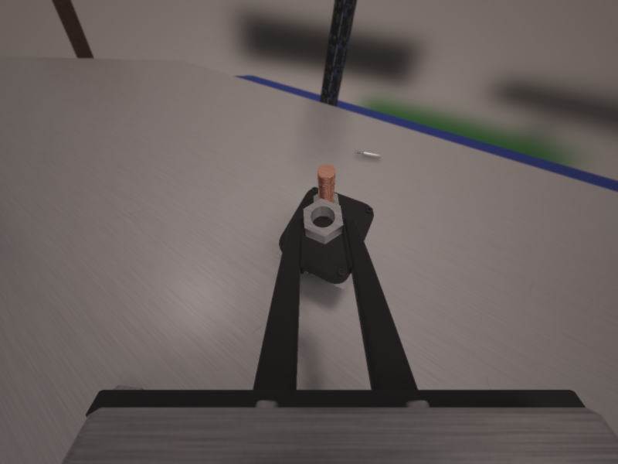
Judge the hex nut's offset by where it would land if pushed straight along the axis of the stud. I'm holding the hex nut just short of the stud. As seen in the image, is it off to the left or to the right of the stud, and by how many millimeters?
To the left, 2 mm
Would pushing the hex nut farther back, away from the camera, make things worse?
No
